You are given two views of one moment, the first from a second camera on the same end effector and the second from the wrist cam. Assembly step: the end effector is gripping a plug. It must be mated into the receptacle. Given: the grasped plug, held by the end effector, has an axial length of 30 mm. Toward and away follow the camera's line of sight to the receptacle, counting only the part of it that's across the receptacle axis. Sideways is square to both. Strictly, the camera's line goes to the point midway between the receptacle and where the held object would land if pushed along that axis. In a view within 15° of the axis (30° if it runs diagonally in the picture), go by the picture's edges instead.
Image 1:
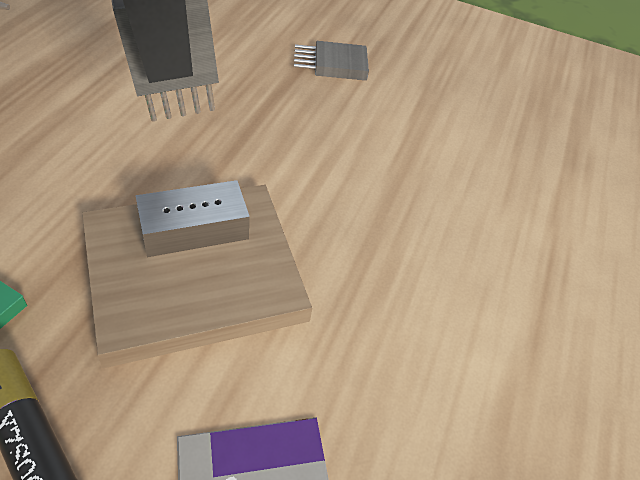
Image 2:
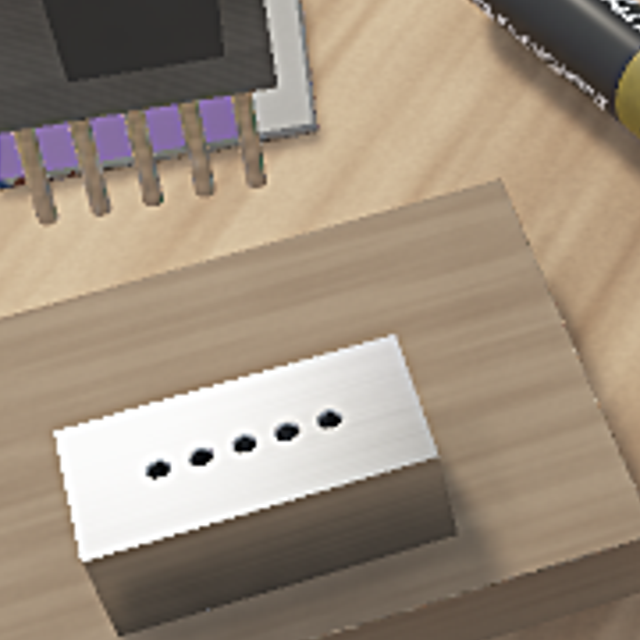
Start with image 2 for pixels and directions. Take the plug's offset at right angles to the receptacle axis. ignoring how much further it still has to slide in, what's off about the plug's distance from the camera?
it's too close

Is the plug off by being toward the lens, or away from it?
Toward the lens, 3.7 mm.

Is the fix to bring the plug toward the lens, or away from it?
Away from the lens, 3.7 mm.

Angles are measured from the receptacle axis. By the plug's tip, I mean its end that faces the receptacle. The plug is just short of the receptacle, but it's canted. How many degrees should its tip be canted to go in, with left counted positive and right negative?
-6°
